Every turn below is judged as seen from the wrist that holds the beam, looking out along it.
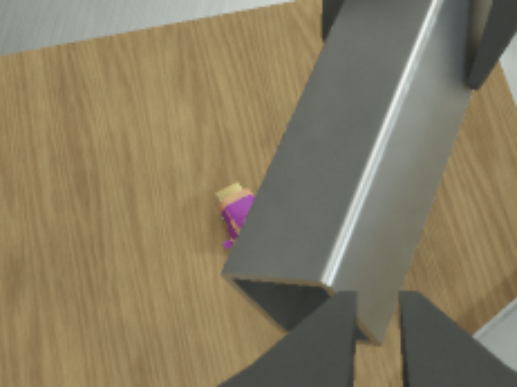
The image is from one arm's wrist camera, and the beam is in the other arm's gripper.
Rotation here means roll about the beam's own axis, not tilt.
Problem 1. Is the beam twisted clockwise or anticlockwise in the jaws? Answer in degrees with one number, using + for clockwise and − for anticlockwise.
26.9
